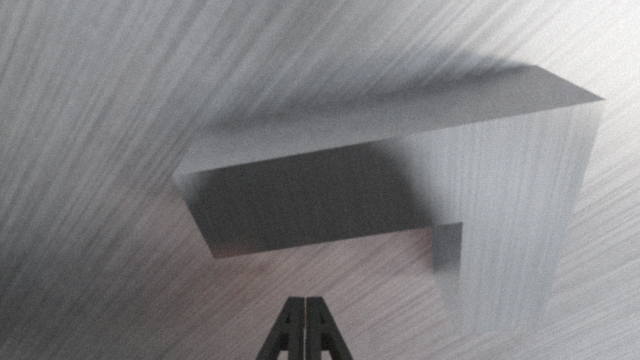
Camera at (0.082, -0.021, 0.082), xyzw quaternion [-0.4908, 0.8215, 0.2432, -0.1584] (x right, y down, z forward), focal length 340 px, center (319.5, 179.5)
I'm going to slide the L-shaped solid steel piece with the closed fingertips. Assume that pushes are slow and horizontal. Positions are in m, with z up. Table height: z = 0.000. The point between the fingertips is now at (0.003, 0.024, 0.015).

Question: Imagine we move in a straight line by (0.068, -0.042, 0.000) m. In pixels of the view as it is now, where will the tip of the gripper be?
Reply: (325, 26)

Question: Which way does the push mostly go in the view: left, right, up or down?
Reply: up

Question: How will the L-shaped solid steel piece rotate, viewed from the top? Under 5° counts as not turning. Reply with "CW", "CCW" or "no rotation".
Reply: CW
